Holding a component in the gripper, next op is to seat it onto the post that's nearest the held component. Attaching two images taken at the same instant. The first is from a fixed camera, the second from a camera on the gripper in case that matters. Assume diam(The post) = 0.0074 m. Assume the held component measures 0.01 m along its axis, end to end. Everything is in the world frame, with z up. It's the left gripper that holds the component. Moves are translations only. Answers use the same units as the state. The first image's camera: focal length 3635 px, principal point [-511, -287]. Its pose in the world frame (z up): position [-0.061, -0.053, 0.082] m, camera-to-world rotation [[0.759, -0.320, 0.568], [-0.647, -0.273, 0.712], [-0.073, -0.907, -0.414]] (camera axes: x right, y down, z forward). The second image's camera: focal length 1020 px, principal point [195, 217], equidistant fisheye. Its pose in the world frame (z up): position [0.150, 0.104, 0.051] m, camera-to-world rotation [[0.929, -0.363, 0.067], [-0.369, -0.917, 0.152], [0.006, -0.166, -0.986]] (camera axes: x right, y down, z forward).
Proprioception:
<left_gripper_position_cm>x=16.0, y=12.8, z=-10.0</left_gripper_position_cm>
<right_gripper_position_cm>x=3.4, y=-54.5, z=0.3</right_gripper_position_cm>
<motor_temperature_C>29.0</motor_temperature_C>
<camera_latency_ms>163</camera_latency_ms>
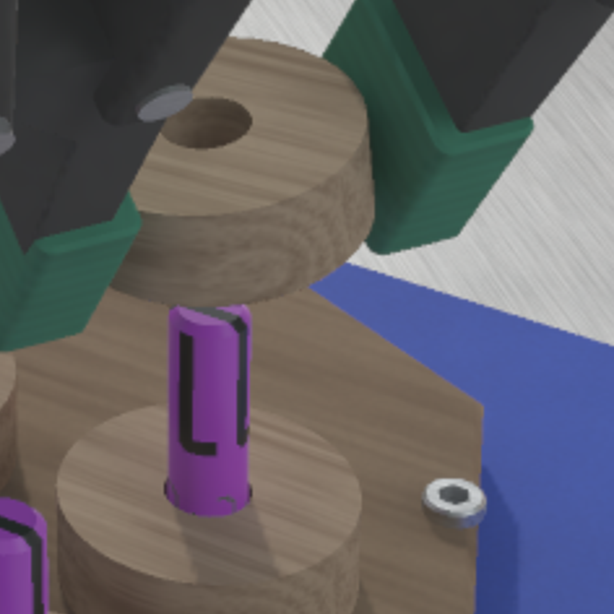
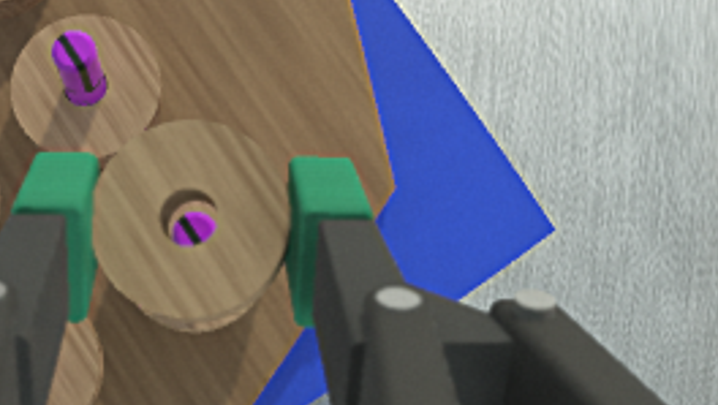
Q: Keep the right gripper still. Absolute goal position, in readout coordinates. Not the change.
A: x=3.4, y=-54.5, z=0.3
